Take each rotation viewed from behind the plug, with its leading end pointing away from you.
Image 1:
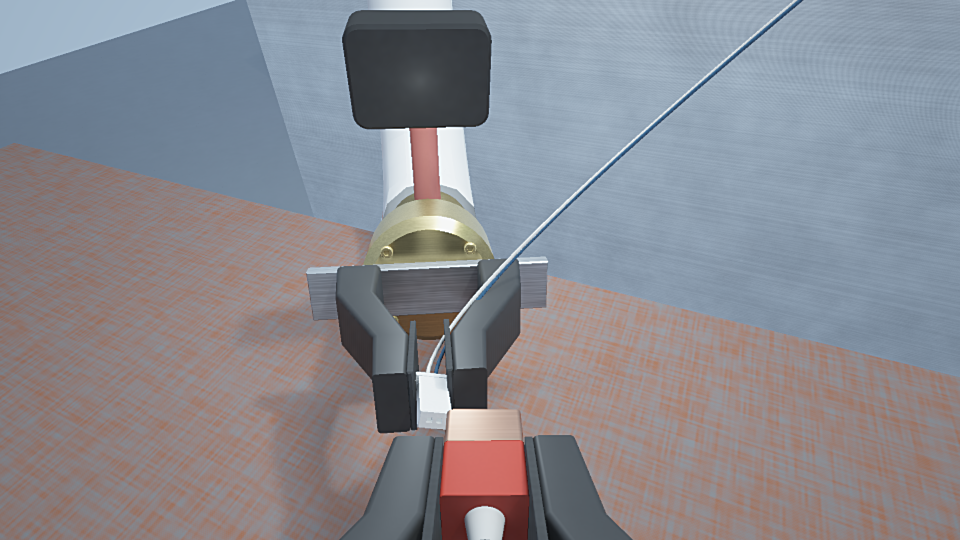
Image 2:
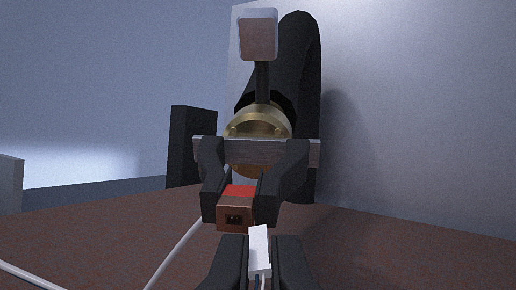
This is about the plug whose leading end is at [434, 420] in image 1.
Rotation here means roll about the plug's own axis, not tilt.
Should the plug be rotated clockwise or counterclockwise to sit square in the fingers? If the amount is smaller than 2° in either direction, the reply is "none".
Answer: clockwise
